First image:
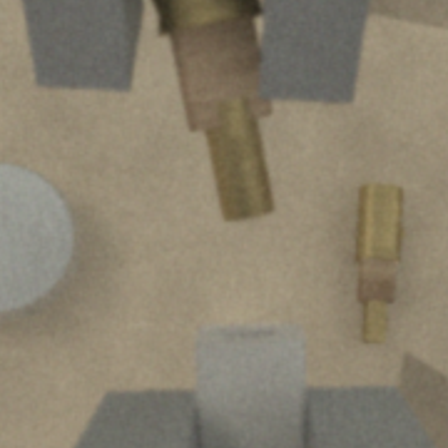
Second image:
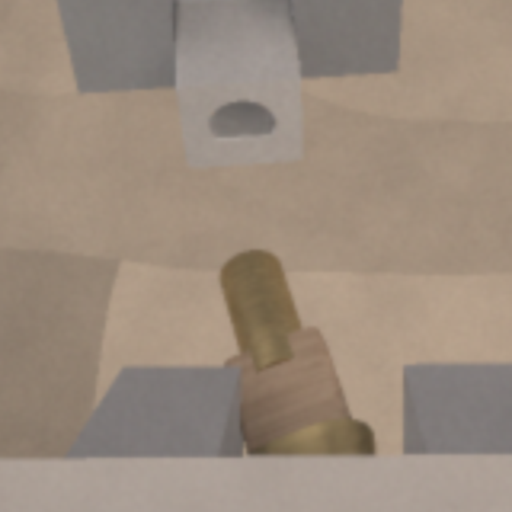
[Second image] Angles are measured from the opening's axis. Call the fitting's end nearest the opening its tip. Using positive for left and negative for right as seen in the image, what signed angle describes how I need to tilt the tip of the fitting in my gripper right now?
-10°
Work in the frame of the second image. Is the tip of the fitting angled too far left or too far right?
Too far left
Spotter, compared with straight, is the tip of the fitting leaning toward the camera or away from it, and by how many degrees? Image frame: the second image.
Away from the camera, 5°
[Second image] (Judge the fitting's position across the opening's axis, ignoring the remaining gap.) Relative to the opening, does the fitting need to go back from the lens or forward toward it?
Forward toward the lens, 7.9 mm.
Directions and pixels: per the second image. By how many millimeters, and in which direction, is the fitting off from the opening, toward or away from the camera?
7.9 mm away from the camera
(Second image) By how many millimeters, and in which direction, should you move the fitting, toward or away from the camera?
7.9 mm toward the camera
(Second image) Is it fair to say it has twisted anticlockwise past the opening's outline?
Yes
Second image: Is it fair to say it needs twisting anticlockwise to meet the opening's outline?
No
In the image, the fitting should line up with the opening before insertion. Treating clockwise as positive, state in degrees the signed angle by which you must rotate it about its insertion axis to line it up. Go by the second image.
+14°
